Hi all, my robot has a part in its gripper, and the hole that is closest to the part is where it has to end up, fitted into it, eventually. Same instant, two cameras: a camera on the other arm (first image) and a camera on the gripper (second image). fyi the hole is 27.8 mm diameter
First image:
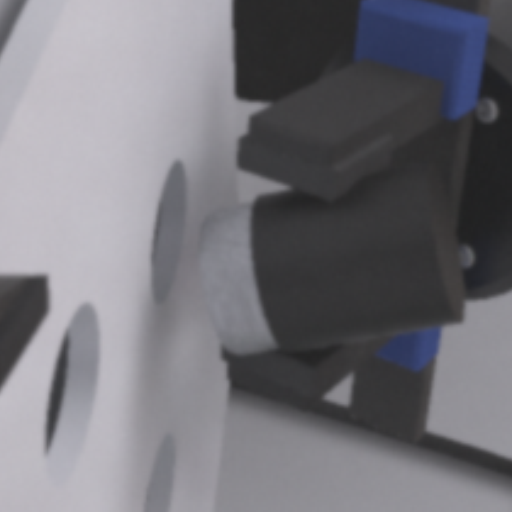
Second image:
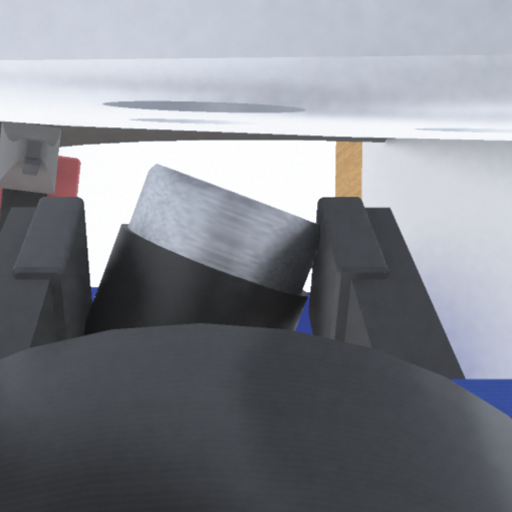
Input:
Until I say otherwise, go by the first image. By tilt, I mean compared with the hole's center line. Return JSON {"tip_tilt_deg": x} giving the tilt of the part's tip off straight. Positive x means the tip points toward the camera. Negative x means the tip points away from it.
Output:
{"tip_tilt_deg": -8}
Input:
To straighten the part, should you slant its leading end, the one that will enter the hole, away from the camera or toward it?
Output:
toward
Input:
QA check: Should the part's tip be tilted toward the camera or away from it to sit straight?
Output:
The tip should be tilted 8° toward the camera.
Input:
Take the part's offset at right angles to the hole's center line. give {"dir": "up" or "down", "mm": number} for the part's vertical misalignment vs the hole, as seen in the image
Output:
{"dir": "down", "mm": 8.0}
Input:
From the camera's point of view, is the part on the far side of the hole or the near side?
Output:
The near side
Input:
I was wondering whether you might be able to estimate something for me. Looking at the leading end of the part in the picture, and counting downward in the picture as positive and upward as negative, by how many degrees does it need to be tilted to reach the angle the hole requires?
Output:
-17°
